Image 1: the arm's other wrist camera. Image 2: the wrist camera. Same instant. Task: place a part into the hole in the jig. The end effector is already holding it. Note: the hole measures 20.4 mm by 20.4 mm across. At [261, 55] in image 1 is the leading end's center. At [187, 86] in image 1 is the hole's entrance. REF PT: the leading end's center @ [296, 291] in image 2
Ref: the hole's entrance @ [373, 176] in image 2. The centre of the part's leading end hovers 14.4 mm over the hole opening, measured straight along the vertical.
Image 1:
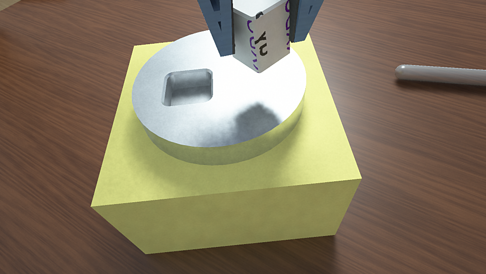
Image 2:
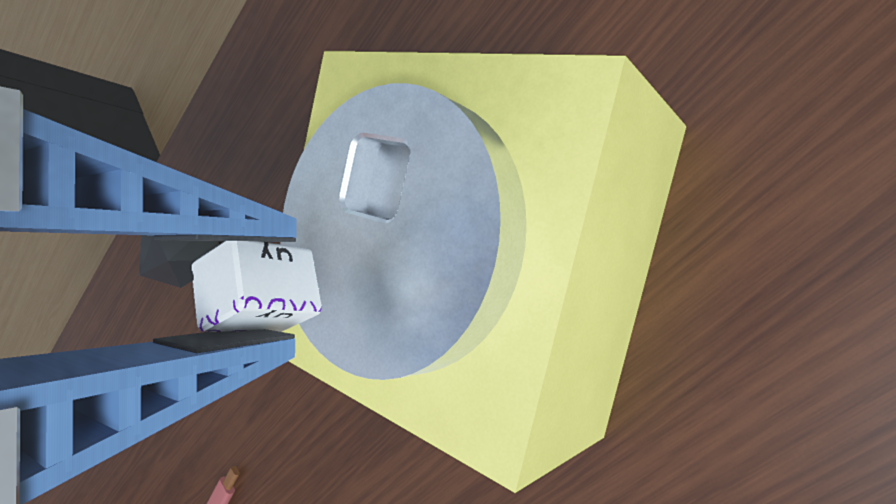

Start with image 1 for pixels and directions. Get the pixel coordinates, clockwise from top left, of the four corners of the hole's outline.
[166, 73], [210, 69], [210, 100], [162, 105]
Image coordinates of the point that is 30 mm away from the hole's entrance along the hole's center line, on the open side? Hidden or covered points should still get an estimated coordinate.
[168, 23]
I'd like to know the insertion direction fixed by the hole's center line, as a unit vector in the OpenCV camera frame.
[0.07, 0.61, 0.79]
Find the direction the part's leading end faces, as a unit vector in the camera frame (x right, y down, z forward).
[0.14, 0.60, 0.79]
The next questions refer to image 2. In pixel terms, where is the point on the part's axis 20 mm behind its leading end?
[224, 285]
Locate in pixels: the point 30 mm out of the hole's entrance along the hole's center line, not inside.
[278, 152]
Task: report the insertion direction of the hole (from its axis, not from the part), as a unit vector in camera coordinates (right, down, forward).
[0.59, 0.07, 0.81]
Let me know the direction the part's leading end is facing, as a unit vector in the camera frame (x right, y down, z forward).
[0.57, 0.13, 0.81]
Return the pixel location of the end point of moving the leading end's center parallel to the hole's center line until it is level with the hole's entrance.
[339, 291]
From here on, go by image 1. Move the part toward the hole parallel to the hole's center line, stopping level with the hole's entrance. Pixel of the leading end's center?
[262, 83]
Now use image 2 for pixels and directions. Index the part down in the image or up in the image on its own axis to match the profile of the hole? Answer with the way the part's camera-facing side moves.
Down
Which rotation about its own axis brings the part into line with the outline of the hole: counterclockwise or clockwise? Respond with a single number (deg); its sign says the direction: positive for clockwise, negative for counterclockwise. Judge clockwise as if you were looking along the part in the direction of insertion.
36
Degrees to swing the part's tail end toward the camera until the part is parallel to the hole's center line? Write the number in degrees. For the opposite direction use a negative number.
-1
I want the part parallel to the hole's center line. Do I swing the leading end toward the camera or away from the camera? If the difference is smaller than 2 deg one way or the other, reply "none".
none
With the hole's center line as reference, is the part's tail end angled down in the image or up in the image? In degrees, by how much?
Up, 4 deg
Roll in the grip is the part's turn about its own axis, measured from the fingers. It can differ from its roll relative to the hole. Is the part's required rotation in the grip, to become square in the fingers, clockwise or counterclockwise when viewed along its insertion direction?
Clockwise
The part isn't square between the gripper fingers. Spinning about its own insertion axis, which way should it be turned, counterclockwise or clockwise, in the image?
clockwise
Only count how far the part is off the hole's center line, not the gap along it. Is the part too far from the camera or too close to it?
Too far from the camera, by 7 mm.
